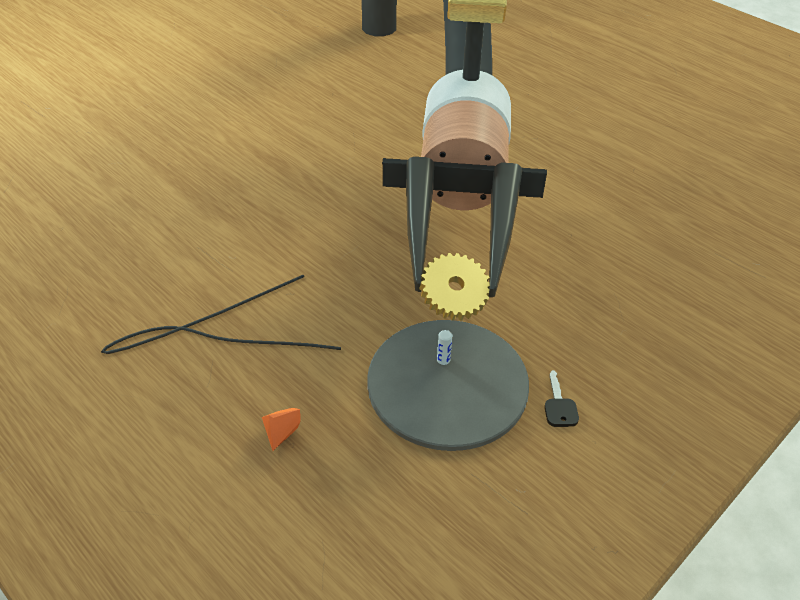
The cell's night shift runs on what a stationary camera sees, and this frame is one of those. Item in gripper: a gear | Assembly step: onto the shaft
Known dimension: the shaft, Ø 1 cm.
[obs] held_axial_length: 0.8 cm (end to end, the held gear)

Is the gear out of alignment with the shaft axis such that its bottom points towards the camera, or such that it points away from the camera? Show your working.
Bottom at [454, 289]
10 mm back along its center line: [456, 282]
If it were straight, that would be at [454, 278]
The difference has a component of 2.7 px towards the camera
At about 1.05 px/mm, that's 2.7 / 1.05 = 2.6 mm
Its top leans asin(2.6 / 10) = 15° that way, so its bottom points away from the camera
=> away
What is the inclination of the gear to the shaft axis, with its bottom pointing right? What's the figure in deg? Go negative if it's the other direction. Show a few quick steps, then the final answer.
Bottom at [454, 289]
10 mm back along its center line: [456, 282]
If it were straight, that would be at [454, 278]
The difference has a component of 2.3 px right
At about 1.51 px/mm, that's 2.3 / 1.51 = 1.5 mm
Its top leans asin(1.5 / 10) = 9° that way, so its bottom points left
=> -9
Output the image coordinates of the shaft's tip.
[445, 334]
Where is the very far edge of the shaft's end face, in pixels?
[445, 330]
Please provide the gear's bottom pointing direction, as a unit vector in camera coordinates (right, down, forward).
[-0.14, 0.47, 0.87]
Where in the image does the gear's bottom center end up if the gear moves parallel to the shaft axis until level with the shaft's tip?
[450, 335]
